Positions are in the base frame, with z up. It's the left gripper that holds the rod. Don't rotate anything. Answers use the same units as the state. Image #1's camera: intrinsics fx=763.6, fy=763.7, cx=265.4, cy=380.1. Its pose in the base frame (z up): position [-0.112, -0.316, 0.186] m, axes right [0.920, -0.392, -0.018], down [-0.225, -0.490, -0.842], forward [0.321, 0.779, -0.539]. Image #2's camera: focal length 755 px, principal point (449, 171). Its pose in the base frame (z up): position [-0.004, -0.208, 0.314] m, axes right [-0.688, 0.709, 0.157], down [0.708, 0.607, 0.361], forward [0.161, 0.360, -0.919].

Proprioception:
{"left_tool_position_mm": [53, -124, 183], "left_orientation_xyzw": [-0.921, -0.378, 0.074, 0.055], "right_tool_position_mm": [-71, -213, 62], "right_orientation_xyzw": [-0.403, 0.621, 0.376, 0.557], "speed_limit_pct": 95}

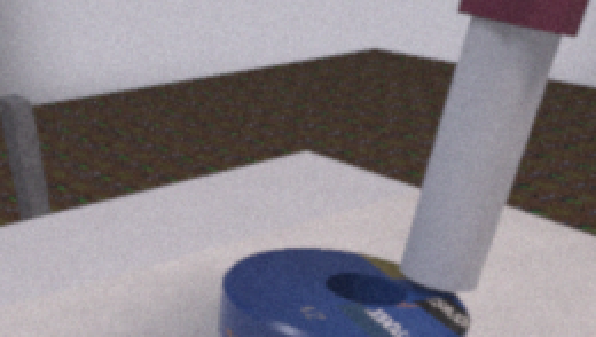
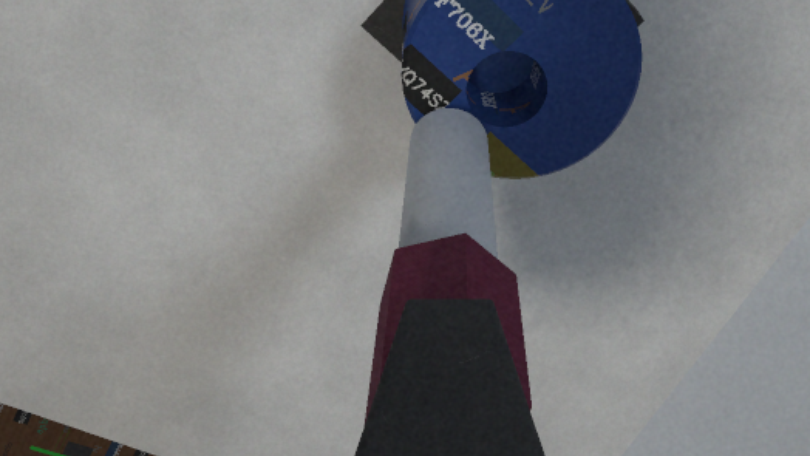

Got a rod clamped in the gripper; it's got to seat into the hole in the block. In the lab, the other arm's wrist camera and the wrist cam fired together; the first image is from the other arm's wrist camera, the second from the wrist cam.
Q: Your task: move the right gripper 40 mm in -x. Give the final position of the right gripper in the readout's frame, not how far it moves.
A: [-111, -213, 62]
